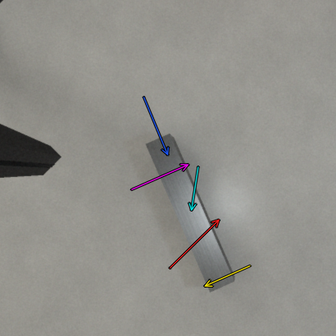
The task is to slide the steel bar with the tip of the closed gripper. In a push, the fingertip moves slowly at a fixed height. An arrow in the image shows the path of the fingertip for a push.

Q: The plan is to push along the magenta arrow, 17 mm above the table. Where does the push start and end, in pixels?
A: From [131, 189] to [187, 164]

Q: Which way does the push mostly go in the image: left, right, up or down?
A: right

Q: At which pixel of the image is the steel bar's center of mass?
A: [191, 211]

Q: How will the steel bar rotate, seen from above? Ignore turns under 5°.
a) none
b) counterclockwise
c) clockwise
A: c
